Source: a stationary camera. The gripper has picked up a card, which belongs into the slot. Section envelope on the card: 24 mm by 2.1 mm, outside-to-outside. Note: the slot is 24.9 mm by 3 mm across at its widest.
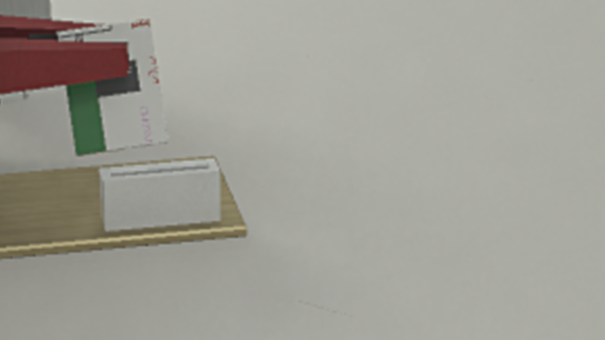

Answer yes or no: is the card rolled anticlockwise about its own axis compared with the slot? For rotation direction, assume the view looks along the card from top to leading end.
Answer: no
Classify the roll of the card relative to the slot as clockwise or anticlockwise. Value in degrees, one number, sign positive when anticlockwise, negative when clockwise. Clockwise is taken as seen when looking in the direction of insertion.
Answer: -8
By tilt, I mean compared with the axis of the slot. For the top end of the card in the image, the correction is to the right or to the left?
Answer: right
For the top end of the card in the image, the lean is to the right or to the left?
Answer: left
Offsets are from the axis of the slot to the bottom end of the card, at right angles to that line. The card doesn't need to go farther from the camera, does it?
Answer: No, it doesn't.
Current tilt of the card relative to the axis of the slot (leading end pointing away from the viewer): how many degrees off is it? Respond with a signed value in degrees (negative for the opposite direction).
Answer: -33
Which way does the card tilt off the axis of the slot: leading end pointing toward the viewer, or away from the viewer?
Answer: toward
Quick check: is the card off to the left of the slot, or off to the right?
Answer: It's off to the left.
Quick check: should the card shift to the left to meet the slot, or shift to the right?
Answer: It should shift to the right.
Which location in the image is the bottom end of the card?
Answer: (122, 149)
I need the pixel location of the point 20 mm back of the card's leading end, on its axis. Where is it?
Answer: (110, 72)
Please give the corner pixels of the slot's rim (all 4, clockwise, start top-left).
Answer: (110, 171), (206, 163), (207, 167), (111, 176)
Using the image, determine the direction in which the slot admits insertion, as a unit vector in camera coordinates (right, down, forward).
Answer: [0.02, 0.83, 0.56]
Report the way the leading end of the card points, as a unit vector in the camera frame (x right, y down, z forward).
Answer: [0.15, 0.99, 0.02]
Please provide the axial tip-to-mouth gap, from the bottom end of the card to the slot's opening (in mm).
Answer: 3.0
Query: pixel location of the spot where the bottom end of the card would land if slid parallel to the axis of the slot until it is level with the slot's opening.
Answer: (122, 160)
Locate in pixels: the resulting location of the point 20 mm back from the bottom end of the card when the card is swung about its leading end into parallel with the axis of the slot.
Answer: (118, 74)
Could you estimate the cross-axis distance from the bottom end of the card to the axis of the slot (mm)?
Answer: 11.5
